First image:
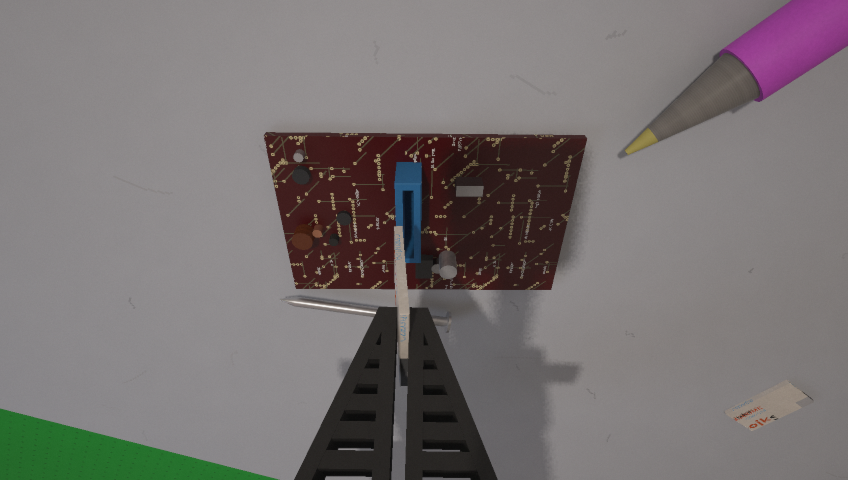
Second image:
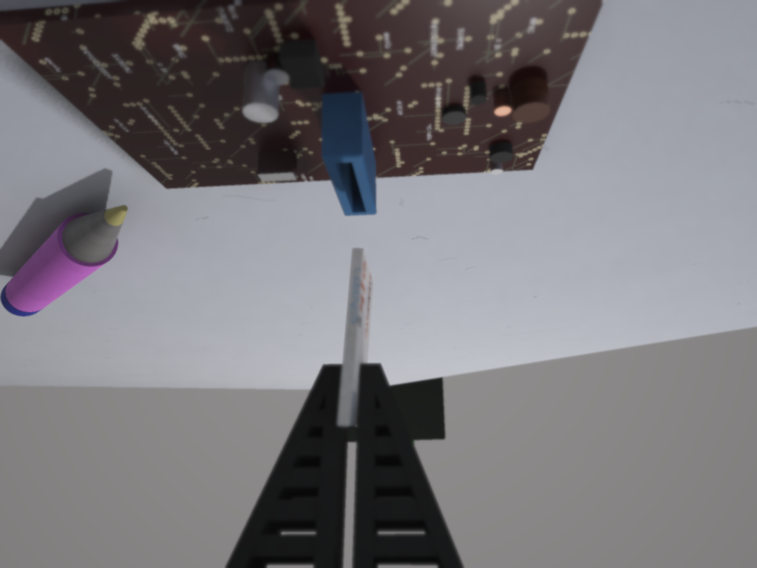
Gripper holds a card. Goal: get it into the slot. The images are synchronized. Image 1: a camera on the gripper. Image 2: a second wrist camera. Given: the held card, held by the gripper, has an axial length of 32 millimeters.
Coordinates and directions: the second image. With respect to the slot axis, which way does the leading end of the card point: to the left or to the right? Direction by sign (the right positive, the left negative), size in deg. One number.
5
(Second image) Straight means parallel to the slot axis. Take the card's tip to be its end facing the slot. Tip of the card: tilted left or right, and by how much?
Right by 5°
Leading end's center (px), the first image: [398, 261]
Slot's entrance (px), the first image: [408, 226]
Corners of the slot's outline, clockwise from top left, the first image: [402, 190], [413, 190], [413, 258], [403, 258]
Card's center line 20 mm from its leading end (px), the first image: [401, 313]
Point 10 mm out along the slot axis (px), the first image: [407, 245]
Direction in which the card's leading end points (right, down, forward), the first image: [-0.09, -0.59, 0.80]
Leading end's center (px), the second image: [363, 266]
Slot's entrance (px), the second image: [352, 190]
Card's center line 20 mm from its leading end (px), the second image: [356, 363]
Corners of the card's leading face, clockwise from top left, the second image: [352, 247], [363, 248], [373, 281], [364, 281]
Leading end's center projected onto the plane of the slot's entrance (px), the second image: [363, 189]
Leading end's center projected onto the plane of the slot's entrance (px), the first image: [400, 226]
